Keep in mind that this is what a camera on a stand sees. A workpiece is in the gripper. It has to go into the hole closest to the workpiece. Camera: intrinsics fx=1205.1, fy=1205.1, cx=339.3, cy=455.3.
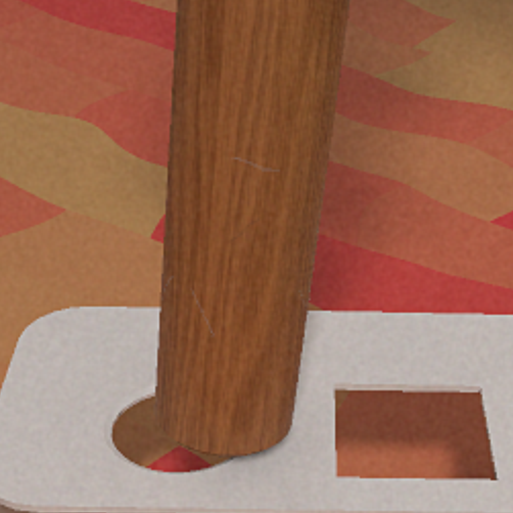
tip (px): x=223, y=420
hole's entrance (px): x=180, y=425
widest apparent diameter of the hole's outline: 139 px
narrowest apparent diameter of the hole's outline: 83 px
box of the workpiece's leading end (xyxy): [163, 387, 282, 456]
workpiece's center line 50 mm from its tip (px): x=243, y=216
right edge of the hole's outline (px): x=249, y=422
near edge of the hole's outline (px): x=181, y=469
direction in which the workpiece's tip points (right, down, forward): [-0.14, 0.80, 0.59]
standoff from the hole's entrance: 2 mm
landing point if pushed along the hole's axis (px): x=223, y=429
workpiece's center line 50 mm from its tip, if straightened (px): x=216, y=219
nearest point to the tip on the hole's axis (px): x=180, y=416
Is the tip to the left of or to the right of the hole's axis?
right
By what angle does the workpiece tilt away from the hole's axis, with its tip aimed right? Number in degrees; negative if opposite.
-6
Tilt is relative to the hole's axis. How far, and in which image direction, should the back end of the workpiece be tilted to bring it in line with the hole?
6° to the left
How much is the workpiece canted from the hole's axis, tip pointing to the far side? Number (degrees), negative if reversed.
-2
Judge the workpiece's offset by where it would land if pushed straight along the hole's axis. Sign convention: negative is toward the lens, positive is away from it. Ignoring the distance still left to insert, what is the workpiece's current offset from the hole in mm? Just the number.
-2
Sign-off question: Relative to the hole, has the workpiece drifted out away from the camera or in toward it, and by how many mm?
In toward the camera, 2 mm
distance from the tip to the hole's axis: 10 mm
